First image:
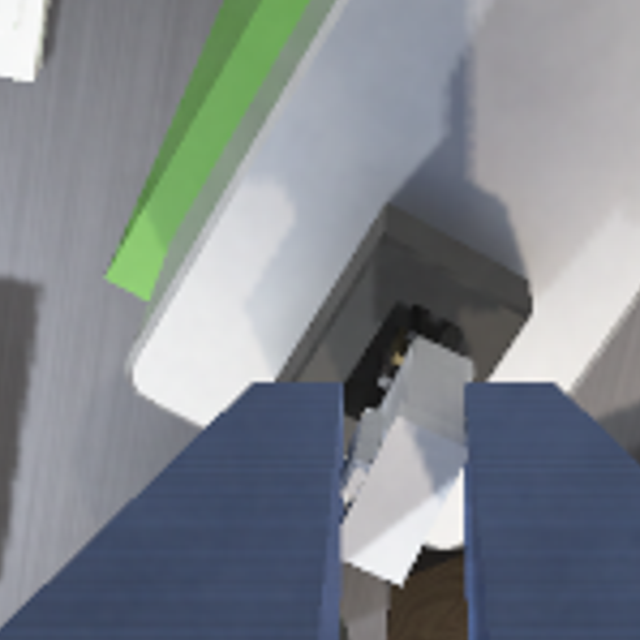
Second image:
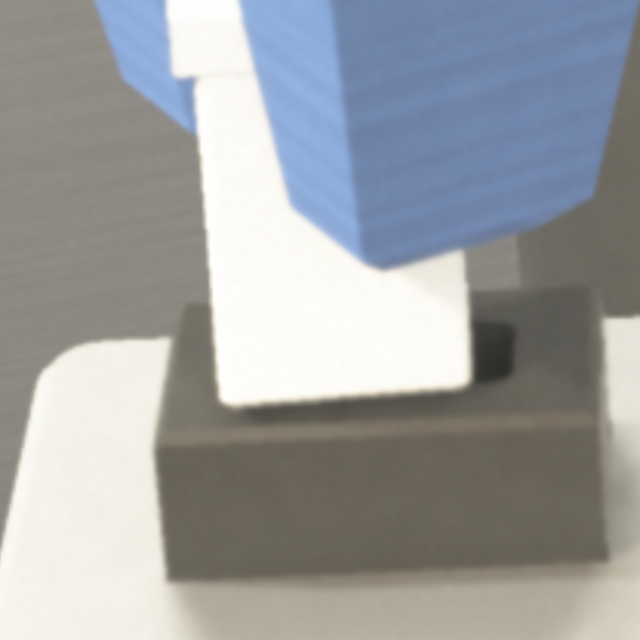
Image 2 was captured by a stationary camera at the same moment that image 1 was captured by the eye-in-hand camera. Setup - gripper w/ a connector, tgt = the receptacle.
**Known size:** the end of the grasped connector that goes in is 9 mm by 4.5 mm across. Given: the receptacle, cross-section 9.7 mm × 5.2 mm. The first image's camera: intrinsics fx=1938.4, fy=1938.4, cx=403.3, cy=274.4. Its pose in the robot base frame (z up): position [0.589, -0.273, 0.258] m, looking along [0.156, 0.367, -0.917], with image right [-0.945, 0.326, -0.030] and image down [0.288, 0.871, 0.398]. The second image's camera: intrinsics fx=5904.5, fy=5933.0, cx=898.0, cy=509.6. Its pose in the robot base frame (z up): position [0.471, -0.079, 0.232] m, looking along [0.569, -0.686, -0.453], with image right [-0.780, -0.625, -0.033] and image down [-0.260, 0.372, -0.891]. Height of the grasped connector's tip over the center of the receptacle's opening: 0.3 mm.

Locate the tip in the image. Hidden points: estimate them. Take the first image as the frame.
(419, 401)

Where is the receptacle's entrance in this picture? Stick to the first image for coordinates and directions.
(397, 369)

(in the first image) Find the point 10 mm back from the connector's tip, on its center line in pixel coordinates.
(406, 467)

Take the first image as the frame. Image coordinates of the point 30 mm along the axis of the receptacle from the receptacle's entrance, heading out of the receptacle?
(379, 616)

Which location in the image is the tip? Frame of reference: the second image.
(345, 378)

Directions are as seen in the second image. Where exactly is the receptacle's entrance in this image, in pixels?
(381, 356)

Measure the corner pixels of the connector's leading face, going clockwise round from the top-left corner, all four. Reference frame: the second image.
(219, 365), (464, 346), (472, 390), (223, 410)

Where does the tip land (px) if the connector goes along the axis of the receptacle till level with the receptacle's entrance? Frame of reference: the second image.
(345, 386)

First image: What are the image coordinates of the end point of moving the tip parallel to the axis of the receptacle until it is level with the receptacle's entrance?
(419, 399)

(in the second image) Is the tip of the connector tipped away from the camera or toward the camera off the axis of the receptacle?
toward

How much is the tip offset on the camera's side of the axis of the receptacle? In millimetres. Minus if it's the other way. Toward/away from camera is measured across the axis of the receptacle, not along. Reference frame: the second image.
2

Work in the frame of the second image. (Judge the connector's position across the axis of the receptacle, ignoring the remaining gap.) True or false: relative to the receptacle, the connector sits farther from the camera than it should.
False

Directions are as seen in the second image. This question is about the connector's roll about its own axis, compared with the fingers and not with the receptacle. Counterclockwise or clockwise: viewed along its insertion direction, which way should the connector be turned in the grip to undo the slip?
It should be turned counterclockwise in the grip.

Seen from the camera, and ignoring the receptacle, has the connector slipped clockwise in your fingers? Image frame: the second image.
Yes

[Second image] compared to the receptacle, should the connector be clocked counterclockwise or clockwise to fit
clockwise

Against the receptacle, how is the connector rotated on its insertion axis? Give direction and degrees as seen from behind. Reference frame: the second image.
Anticlockwise 6°

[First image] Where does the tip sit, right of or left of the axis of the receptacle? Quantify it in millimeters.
right, 2 mm

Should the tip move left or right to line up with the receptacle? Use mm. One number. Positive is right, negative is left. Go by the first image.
-2
